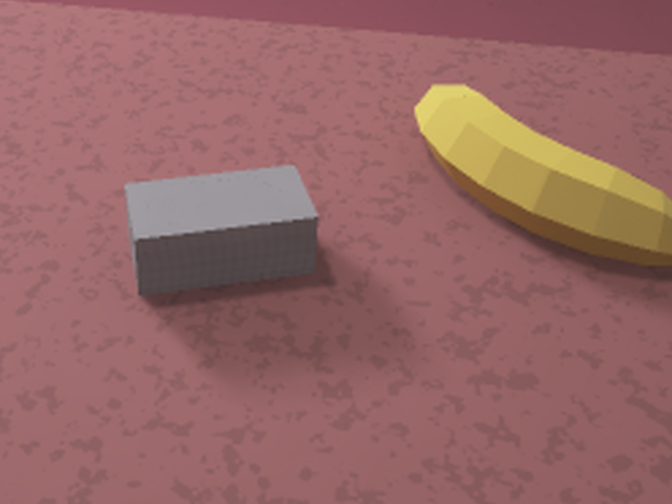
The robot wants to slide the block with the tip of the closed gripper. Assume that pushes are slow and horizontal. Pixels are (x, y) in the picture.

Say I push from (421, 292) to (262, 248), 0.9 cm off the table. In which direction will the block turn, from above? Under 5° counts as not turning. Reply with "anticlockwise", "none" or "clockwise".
anticlockwise
